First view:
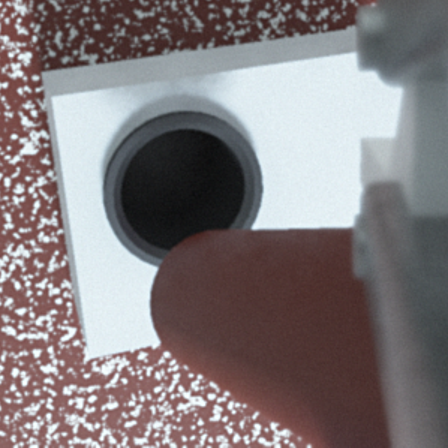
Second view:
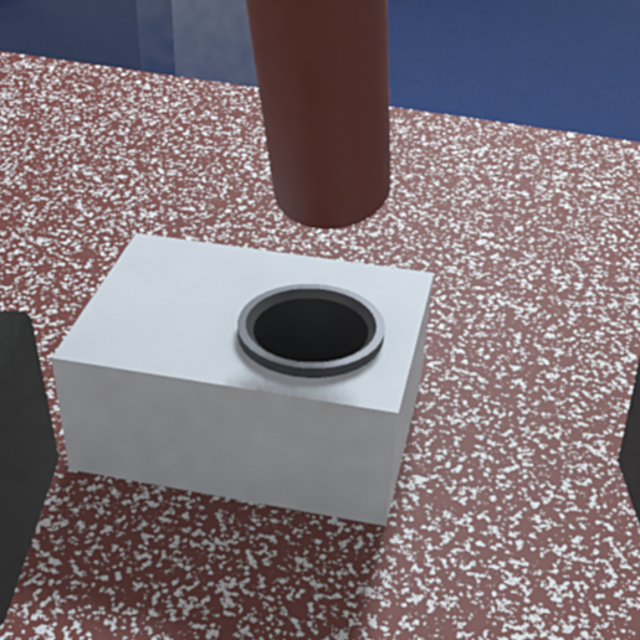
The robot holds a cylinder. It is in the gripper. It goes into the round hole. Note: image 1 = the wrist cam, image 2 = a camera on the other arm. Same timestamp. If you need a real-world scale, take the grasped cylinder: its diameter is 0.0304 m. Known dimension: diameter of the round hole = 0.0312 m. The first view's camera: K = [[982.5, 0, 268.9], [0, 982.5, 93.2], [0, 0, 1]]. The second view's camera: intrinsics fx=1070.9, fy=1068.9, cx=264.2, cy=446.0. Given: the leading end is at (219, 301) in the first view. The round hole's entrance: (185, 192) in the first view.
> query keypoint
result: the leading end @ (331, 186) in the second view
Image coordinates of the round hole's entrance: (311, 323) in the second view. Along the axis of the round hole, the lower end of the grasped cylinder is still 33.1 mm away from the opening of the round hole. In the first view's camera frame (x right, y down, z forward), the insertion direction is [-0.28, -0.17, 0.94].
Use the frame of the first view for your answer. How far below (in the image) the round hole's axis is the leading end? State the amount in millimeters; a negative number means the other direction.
15

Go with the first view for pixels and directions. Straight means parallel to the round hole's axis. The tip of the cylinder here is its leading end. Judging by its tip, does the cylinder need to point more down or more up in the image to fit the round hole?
up
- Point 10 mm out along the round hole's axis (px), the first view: (194, 204)
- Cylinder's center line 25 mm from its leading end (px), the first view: (249, 309)
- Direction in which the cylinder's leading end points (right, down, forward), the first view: [-0.28, 0.14, 0.95]
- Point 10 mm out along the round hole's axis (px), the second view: (312, 292)
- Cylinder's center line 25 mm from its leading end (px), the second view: (325, 109)
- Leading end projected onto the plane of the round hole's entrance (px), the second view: (326, 294)
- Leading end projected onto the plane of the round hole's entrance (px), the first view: (187, 251)

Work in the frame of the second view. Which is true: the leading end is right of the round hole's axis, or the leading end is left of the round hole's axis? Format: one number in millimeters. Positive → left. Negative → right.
-4

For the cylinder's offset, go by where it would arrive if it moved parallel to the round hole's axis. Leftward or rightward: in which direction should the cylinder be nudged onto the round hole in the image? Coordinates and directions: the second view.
Leftward
